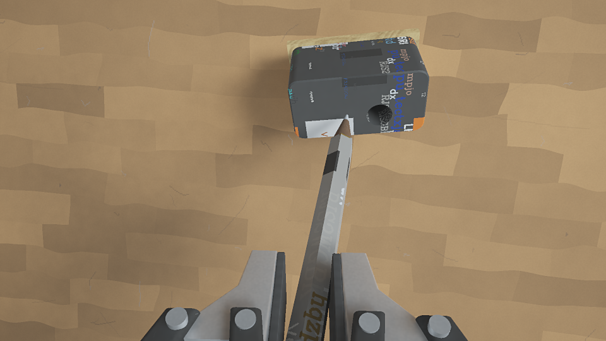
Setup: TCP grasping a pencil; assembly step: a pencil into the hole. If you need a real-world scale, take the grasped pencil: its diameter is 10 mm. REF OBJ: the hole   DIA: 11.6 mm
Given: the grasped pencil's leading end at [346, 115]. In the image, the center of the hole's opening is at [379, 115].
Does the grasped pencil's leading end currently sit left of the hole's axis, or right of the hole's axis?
left
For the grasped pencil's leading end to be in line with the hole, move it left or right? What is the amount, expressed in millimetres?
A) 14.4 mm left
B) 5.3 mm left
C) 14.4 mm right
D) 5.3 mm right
C
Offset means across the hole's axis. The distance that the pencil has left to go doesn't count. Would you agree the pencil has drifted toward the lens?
Yes
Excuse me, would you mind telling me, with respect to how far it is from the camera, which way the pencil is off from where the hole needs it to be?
Too near the camera
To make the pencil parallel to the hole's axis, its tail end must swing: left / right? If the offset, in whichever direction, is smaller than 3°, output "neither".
right
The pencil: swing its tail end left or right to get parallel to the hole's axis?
right
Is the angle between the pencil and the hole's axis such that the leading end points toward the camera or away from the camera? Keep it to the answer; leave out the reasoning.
away
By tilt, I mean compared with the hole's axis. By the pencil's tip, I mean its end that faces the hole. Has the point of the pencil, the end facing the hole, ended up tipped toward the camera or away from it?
Away from it
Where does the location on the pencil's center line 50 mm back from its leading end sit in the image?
[332, 192]
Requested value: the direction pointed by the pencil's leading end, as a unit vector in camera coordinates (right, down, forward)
[0.18, -0.65, 0.74]
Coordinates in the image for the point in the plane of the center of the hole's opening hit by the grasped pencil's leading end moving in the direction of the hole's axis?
[346, 110]
